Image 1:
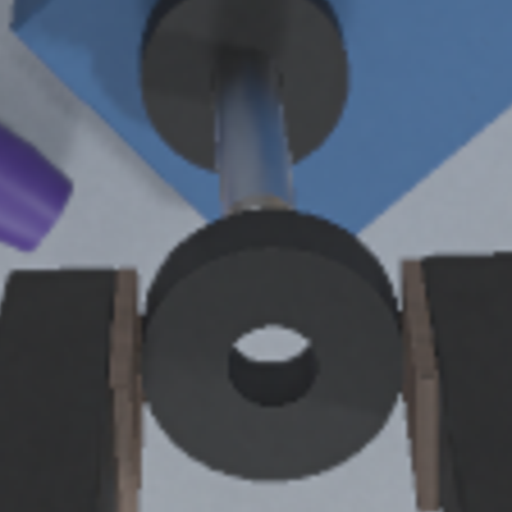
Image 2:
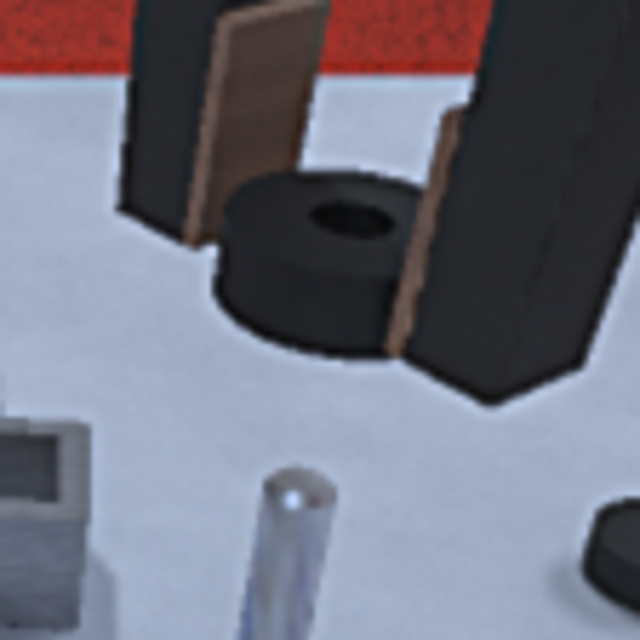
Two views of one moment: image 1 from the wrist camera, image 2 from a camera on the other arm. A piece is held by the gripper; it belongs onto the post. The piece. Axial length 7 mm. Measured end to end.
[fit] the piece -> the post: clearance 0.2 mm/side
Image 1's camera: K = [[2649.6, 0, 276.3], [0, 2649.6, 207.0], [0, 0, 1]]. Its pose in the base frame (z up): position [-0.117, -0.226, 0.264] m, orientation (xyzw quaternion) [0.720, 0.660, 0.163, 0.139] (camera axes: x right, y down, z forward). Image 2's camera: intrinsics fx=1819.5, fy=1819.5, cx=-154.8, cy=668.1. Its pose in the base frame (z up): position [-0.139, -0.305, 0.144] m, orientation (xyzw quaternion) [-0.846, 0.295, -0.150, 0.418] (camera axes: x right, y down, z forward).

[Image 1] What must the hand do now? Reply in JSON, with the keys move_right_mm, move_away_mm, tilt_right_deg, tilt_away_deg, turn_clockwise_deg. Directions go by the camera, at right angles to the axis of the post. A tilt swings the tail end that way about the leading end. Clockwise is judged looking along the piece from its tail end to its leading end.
{"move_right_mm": 0.0, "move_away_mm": 0.0, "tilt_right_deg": 2, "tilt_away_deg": 0, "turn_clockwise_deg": 0}
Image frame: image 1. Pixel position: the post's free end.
[261, 232]
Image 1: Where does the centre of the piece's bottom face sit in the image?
[271, 323]
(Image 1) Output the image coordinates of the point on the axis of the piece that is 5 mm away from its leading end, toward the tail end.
[272, 353]
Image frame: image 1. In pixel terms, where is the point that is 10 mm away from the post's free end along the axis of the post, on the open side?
[266, 284]
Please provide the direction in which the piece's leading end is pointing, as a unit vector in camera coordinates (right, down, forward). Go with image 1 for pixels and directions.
[-0.02, -0.42, 0.91]
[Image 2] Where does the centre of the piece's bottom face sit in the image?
[335, 303]
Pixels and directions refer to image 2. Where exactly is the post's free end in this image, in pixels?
[302, 480]
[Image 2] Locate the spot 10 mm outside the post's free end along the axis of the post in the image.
[321, 379]
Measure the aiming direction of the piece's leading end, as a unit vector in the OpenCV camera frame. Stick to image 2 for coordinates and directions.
[-0.03, 0.78, 0.62]
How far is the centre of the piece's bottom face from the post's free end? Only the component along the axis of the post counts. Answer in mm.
17 mm
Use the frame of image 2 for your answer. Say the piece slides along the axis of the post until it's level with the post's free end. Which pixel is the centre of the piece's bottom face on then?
[302, 480]
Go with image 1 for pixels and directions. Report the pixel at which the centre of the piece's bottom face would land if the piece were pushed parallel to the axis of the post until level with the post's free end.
[261, 232]
